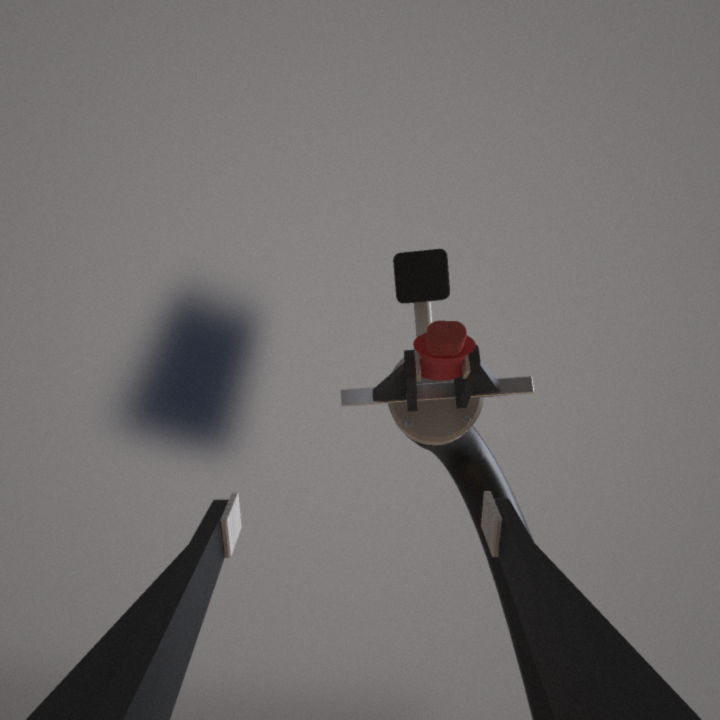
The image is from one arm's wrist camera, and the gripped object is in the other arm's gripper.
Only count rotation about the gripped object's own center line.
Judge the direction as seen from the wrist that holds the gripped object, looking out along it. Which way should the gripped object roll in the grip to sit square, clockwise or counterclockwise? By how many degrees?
clockwise, 6 deg
